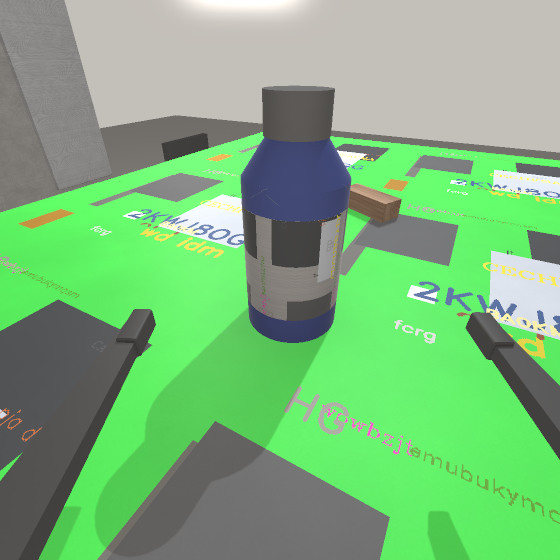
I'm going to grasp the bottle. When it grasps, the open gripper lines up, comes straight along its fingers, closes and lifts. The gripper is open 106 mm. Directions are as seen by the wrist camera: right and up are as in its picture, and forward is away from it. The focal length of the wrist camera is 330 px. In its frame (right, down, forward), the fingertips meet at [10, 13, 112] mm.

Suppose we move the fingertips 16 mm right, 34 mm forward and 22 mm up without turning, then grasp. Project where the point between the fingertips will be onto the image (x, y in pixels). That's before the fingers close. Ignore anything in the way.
[339, 260]

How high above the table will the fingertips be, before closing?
47 mm

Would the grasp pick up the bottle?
No.
